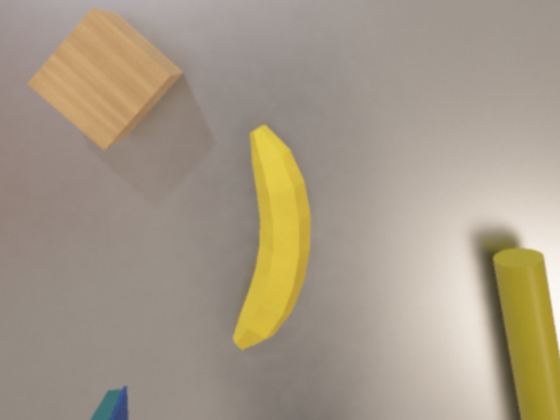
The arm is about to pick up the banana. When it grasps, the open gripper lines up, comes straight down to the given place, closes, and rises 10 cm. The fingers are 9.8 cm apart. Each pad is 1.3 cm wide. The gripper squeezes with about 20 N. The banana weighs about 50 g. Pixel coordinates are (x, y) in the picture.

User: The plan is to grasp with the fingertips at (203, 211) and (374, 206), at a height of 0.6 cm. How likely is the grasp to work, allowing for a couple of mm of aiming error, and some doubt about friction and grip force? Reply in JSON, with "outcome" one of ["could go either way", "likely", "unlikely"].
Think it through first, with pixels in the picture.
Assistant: Way in: clear.
The fingers overlap it by 1.8 cm from their tips.
Width at the pads: 2.8 cm
Once gripped, the pads press on it head-on.
Weight: about 50 g
Center of mass: (276, 244), 1.9 cm horizontally from the middle of where it's gripped
The pads can hold that.
Answer: {"outcome": "likely"}
